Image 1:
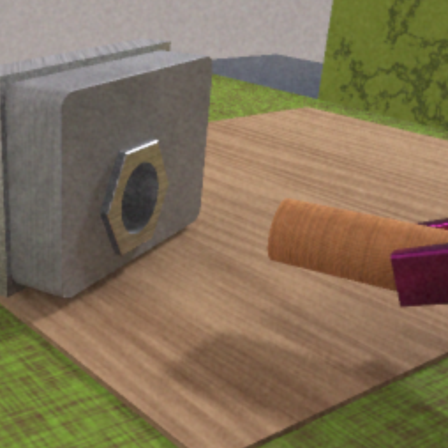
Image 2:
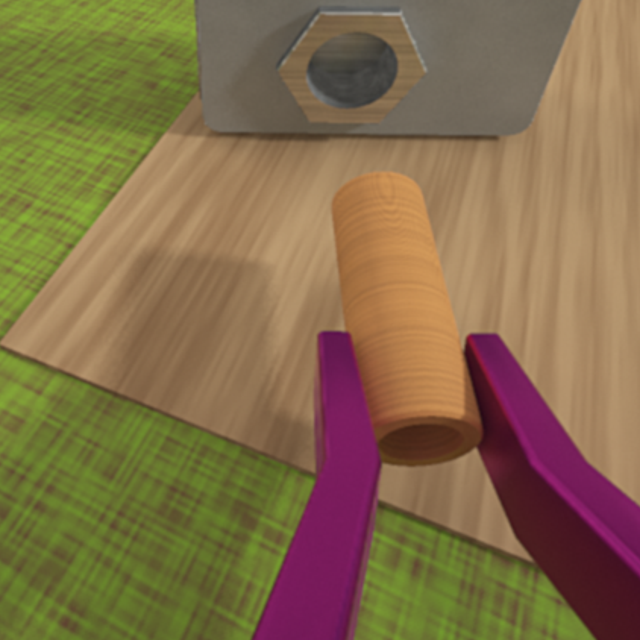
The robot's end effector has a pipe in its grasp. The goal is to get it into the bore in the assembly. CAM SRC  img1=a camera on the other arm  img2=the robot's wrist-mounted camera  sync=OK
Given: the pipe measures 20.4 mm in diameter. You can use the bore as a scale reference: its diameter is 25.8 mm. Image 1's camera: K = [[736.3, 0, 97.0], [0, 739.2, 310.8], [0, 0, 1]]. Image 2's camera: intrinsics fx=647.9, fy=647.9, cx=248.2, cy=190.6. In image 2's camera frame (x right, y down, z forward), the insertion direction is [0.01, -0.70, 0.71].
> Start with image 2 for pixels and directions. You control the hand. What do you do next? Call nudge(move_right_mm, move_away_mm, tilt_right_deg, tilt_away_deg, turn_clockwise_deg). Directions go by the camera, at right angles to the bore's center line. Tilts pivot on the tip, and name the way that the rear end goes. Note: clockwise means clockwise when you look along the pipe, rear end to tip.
nudge(0.0, 0.0, 0, 0, 0)
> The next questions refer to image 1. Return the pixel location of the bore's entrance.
(140, 198)
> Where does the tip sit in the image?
(280, 229)
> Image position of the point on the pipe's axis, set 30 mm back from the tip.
(375, 251)
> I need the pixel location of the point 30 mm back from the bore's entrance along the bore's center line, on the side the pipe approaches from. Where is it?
(217, 215)
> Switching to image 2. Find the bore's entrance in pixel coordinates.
(352, 72)
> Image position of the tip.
(376, 204)
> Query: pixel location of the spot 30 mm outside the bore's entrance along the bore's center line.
(364, 141)
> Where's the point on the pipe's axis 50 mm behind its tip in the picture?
(415, 416)
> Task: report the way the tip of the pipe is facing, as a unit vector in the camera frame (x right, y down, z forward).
[0.01, -0.70, 0.71]
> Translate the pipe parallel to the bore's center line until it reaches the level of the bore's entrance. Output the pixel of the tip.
(352, 72)
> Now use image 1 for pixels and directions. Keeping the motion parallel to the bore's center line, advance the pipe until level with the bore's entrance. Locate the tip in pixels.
(140, 198)
